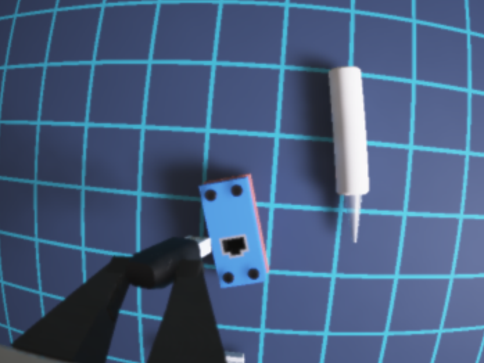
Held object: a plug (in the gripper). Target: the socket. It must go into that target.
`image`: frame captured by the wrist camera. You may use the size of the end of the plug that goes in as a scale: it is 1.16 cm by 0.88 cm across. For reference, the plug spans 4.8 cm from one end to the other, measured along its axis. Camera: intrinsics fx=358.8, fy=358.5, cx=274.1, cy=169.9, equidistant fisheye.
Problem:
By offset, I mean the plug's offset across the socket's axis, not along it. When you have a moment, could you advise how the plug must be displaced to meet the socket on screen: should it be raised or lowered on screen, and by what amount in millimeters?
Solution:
Lowered, 5.2 mm
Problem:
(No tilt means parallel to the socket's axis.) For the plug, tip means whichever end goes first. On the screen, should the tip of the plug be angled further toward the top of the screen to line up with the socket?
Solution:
No
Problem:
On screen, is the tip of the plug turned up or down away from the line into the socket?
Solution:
up
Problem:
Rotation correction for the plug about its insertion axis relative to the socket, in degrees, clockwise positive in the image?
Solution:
-10
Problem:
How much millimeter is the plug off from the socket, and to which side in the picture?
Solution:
14.3 mm to the left
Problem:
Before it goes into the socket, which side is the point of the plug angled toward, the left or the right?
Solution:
It's angled toward the right.
